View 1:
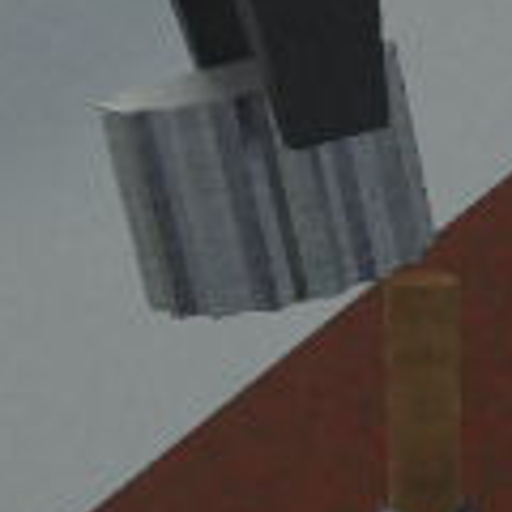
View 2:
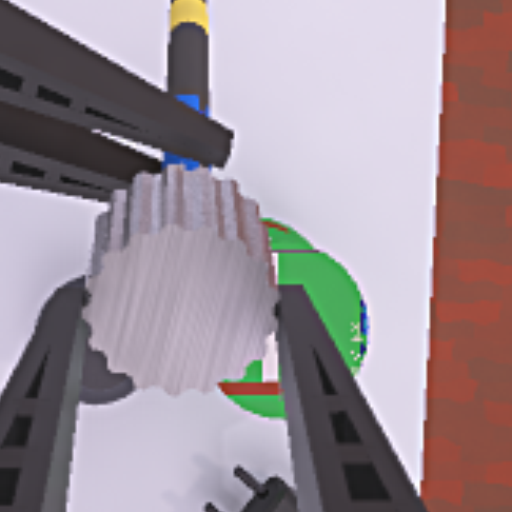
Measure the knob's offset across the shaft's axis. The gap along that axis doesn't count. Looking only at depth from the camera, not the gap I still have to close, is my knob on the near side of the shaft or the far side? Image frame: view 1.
It's on the near side.

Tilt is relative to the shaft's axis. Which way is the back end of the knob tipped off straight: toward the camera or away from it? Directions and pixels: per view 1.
The back end is tipped toward the camera.

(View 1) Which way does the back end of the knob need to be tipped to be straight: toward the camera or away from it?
The back end needs to be tipped away from the camera.

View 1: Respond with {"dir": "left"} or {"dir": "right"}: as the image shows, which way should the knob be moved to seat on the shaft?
{"dir": "right"}

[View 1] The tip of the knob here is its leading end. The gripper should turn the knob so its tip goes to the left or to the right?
So the tip goes to the left.

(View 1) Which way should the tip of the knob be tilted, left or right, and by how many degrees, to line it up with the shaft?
Left, 11 degrees
